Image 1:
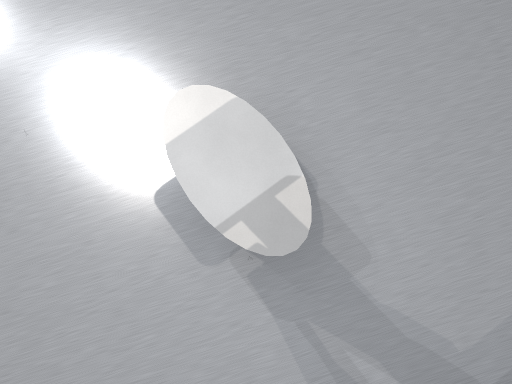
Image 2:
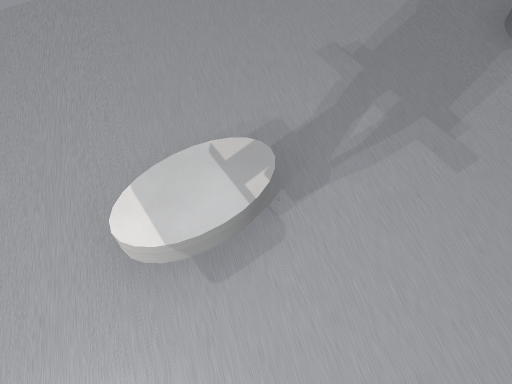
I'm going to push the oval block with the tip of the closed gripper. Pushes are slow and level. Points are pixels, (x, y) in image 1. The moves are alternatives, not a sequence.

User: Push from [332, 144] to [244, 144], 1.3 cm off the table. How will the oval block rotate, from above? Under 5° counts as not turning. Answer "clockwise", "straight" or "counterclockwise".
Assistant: counterclockwise

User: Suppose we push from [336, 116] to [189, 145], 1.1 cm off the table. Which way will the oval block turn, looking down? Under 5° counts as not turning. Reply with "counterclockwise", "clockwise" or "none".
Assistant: counterclockwise

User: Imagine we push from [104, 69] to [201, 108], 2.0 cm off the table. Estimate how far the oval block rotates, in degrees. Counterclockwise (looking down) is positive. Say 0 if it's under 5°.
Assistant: -13

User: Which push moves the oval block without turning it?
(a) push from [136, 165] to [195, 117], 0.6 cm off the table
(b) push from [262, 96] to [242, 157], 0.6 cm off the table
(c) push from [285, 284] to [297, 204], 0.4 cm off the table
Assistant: (b)

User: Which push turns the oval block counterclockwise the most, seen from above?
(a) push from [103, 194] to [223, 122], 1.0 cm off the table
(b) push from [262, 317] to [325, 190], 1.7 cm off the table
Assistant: (b)

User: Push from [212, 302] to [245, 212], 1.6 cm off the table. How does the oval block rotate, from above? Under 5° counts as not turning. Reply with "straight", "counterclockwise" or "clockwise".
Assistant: counterclockwise

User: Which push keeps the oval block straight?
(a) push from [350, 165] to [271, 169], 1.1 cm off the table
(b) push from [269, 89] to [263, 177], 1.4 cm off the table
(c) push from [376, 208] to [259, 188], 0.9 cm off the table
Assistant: (a)
